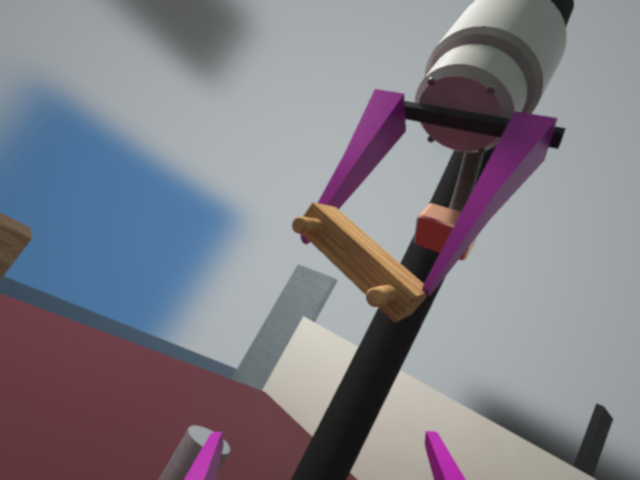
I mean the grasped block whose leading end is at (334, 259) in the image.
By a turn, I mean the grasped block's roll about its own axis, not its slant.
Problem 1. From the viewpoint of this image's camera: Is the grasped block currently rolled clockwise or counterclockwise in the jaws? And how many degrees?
Clockwise, 20 degrees
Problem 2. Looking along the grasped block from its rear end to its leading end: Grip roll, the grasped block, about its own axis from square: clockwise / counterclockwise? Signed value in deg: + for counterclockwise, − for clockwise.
+20
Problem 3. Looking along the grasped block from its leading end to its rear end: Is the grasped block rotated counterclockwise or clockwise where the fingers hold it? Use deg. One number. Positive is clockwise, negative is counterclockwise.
+20
